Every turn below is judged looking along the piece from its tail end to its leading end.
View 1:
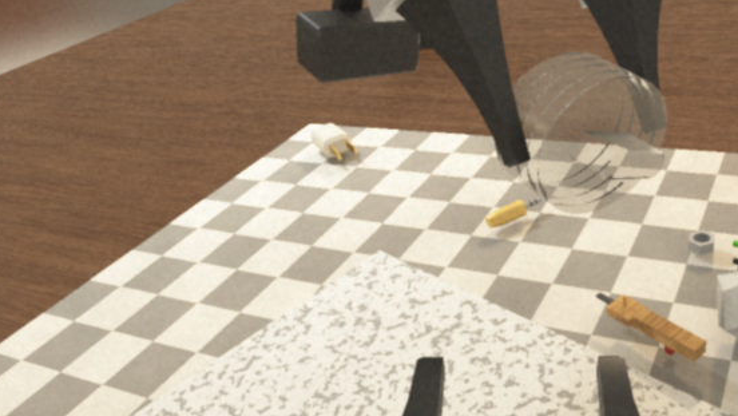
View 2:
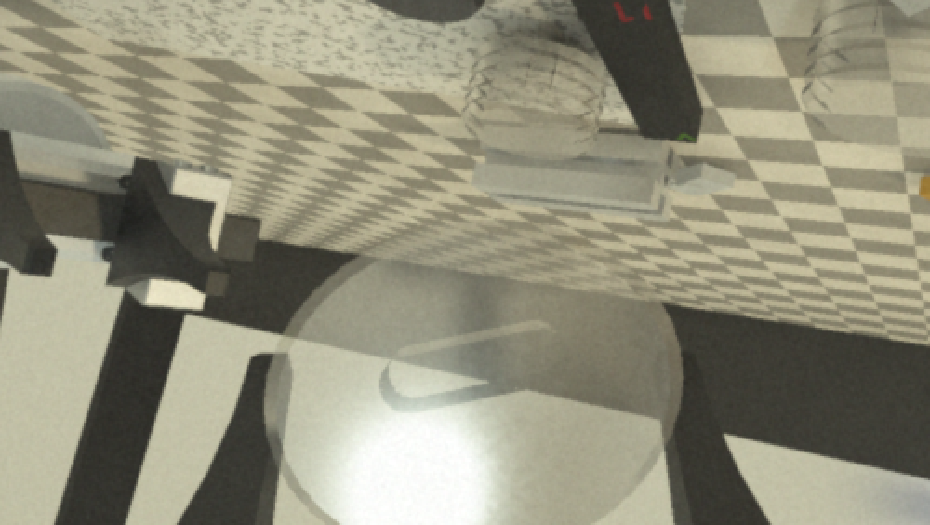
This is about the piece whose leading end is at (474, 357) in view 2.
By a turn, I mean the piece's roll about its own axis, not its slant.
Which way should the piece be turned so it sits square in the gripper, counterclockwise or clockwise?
Clockwise
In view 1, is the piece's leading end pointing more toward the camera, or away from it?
Toward
